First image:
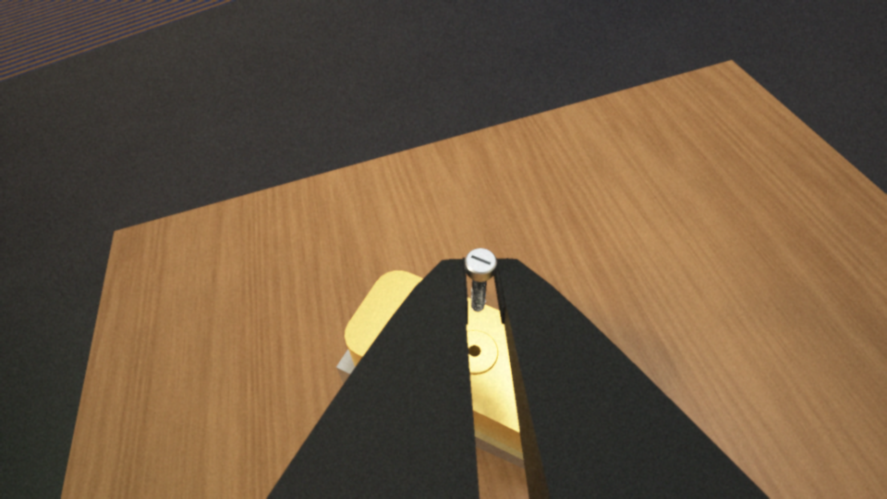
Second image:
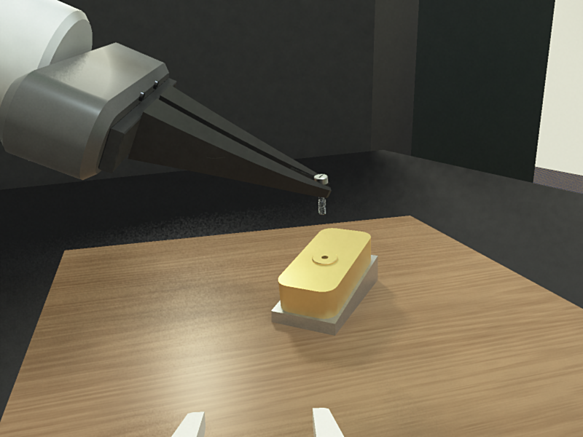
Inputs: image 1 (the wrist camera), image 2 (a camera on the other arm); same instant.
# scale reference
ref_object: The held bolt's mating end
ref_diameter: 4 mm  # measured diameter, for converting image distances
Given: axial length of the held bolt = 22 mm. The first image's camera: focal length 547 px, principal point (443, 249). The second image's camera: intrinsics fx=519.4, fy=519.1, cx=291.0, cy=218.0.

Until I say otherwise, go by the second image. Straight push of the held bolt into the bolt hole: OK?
Yes. It's lined up and straight, so guide it straight in.
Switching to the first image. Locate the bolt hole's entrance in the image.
(474, 350)
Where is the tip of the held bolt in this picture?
(477, 306)
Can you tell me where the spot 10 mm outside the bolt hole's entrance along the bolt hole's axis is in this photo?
(475, 336)
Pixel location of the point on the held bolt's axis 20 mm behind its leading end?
(480, 265)
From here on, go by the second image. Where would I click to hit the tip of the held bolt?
(322, 213)
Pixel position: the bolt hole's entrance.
(324, 257)
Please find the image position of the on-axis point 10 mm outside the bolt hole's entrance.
(324, 242)
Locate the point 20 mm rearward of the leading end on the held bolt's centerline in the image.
(320, 180)
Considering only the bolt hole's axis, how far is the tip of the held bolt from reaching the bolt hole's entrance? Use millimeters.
28.3 mm
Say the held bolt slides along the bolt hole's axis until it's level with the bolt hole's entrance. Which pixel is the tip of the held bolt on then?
(324, 257)
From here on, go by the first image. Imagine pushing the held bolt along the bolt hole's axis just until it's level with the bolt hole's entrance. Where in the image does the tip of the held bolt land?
(474, 350)
